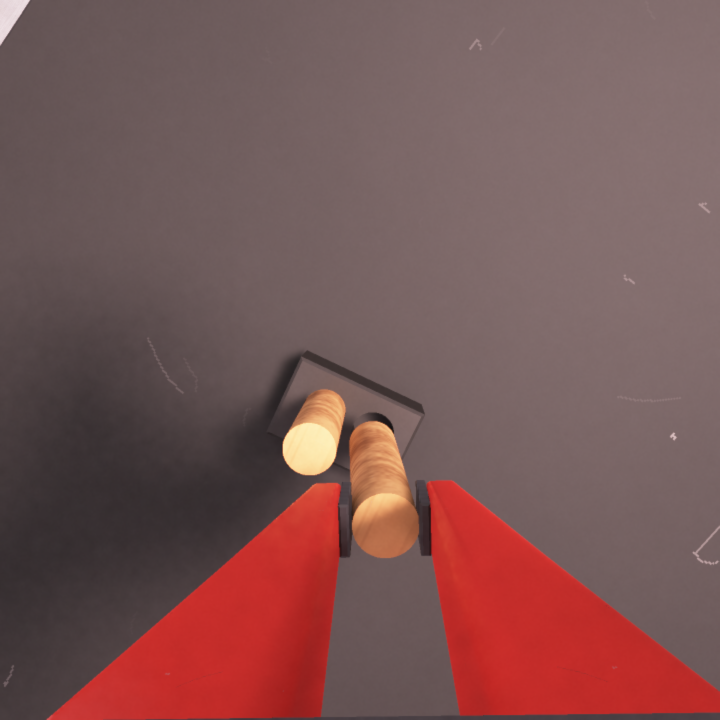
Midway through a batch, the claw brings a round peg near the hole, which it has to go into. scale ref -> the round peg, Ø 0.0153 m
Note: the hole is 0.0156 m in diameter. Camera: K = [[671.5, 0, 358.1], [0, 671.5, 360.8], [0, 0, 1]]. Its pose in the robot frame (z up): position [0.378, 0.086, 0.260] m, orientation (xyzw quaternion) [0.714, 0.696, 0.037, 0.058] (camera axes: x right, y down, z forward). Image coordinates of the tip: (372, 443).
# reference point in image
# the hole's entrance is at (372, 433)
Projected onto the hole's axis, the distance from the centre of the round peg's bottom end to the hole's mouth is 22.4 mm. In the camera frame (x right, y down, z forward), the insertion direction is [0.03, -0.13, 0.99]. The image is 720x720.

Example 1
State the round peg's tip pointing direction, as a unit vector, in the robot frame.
[0.00, -0.05, -1.00]

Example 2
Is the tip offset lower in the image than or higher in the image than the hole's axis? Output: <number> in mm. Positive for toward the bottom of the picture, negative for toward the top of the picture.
-2

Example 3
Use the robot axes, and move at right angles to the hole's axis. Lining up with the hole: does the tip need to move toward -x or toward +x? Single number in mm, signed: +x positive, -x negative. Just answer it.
2

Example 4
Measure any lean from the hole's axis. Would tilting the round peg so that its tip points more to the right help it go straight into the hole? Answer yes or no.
yes

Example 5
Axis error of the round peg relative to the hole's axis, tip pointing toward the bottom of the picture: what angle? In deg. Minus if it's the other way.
0

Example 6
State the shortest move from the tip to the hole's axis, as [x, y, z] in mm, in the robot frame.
[1.9, -0.1, 0.0]

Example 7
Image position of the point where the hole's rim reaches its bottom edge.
(372, 453)

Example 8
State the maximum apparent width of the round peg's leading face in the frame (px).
46 px

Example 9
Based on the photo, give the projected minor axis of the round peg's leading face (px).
44 px

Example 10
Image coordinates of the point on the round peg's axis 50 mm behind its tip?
(380, 493)

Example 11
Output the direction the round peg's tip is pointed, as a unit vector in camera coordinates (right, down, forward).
[-0.02, -0.13, 0.99]

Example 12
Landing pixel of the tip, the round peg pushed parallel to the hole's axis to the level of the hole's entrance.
(372, 428)

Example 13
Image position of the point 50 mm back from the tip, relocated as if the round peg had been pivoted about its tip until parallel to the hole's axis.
(370, 493)

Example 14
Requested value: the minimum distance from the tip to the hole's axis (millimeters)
2 mm
